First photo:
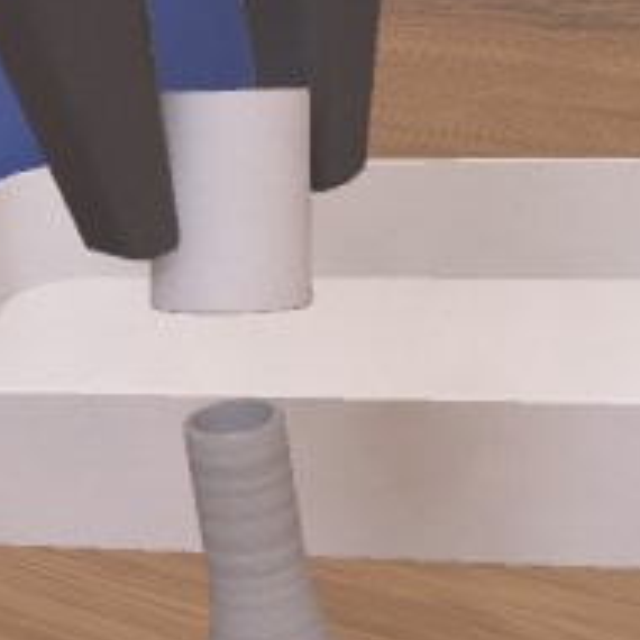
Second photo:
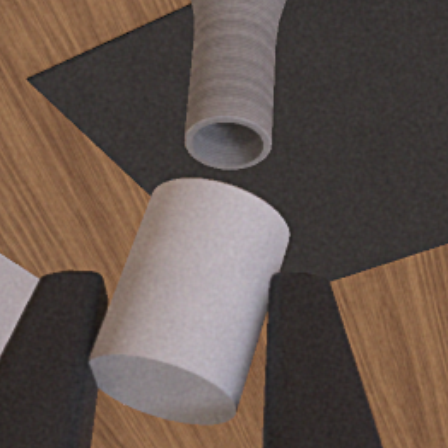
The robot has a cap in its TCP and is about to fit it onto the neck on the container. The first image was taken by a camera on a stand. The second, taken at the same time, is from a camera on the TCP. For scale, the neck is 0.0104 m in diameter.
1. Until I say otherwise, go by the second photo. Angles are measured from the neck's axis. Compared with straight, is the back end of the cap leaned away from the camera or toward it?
Away from the camera
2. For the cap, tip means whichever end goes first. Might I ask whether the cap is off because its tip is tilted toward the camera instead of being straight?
Yes
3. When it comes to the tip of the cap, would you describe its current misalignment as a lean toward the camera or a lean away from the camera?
Toward
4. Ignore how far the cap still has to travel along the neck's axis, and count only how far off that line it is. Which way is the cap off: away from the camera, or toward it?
toward
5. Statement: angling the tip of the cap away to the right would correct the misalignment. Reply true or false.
false
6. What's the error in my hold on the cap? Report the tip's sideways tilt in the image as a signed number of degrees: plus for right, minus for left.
13°
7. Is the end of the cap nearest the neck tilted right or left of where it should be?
right
